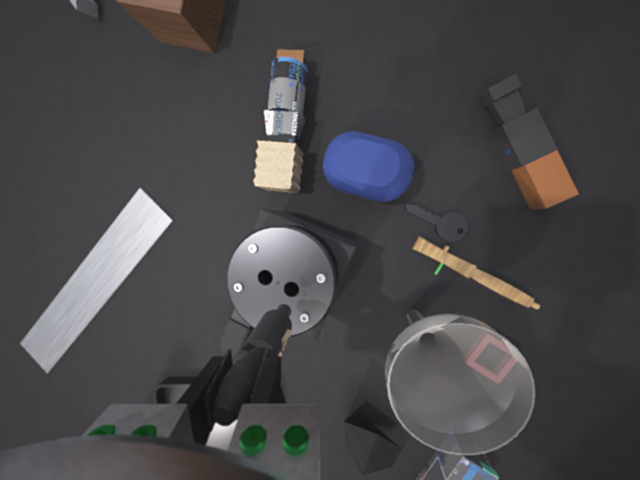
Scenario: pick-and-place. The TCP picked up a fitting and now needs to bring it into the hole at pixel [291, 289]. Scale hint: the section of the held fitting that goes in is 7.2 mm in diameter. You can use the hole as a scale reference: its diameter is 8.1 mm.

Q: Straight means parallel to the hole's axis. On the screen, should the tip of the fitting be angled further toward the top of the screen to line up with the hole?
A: No

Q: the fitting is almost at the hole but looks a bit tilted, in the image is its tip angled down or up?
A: its tip is angled up.

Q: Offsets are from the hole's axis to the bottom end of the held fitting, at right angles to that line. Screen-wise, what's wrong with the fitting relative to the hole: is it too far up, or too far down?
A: It's too far down on the screen.
